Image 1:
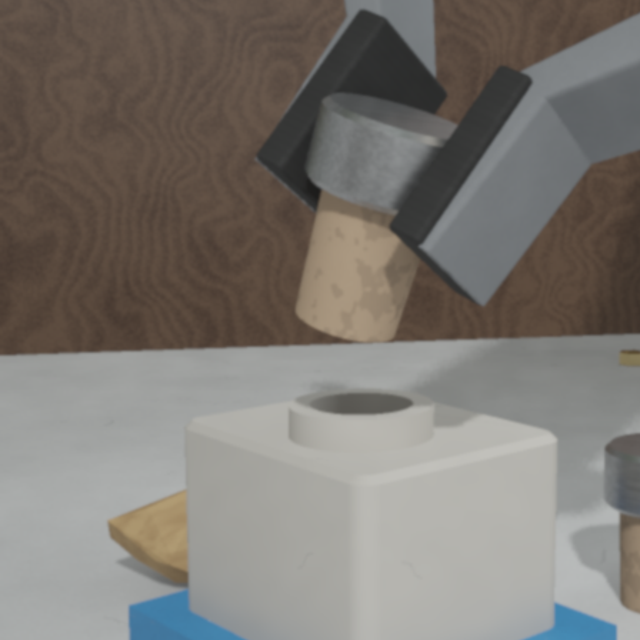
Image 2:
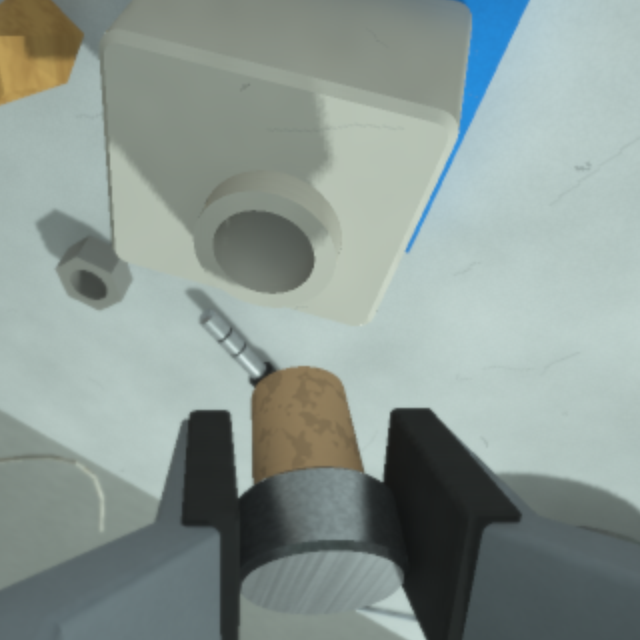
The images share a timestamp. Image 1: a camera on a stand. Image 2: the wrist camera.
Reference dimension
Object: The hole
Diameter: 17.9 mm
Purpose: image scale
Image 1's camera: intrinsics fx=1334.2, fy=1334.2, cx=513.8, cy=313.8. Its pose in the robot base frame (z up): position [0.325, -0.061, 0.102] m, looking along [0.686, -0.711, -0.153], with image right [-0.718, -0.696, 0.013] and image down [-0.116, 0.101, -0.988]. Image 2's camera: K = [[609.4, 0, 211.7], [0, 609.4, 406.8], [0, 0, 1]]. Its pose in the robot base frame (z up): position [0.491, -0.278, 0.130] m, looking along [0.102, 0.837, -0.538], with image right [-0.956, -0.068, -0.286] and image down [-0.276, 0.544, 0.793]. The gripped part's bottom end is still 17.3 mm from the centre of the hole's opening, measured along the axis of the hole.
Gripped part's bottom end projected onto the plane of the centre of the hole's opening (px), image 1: [346, 428]
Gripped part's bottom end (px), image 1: [345, 321]
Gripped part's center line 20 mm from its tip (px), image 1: [378, 202]
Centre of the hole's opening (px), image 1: [361, 403]
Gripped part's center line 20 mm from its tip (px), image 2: [310, 499]

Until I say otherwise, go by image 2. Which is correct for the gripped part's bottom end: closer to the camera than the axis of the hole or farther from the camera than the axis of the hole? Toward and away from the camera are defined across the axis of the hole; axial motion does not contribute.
Farther

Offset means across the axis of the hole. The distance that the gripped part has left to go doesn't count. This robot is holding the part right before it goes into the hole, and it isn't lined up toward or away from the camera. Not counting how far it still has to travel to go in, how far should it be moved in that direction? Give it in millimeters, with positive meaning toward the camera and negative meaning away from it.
+12.9 mm

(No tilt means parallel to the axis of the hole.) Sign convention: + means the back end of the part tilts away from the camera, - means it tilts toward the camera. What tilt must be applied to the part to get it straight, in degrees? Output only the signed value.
+7
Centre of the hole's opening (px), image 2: [262, 254]
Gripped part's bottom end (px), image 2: [297, 397]

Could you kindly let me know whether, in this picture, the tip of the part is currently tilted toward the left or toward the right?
The tip is tilted toward the left.

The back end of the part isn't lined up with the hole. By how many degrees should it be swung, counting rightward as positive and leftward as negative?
-17°
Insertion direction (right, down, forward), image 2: [0.29, -0.79, 0.54]
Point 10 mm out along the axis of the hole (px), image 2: [247, 295]
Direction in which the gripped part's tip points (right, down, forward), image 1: [-0.29, 0.92, 0.28]
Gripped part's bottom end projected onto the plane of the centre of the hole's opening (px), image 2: [317, 325]
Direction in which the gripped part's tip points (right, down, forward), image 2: [-0.01, -0.78, 0.62]
